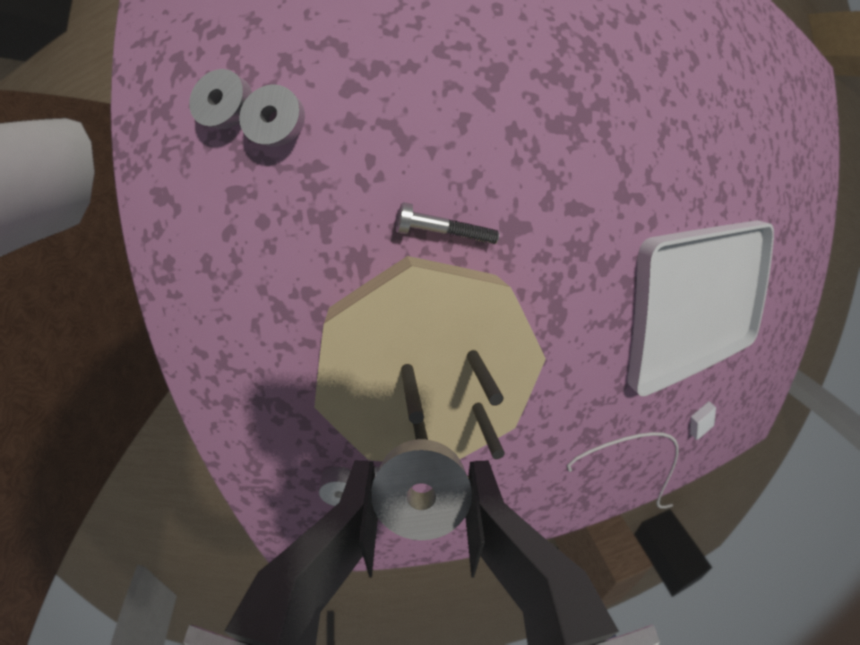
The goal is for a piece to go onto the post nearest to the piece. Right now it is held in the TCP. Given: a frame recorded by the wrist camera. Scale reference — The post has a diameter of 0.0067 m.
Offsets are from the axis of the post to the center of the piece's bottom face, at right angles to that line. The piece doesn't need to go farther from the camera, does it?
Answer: Yes, it does.
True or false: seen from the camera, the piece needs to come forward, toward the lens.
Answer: False
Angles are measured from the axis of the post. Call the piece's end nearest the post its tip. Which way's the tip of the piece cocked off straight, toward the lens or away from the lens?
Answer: Away
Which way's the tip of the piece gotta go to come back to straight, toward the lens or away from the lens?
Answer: Toward
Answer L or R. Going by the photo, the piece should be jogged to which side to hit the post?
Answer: R
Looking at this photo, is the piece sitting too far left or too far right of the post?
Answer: It's sitting too far left.
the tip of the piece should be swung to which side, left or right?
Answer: left
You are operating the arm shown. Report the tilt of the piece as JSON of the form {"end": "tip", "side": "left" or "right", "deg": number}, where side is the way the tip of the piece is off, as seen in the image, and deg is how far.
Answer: {"end": "tip", "side": "right", "deg": 3}
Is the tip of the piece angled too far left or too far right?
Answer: Too far right
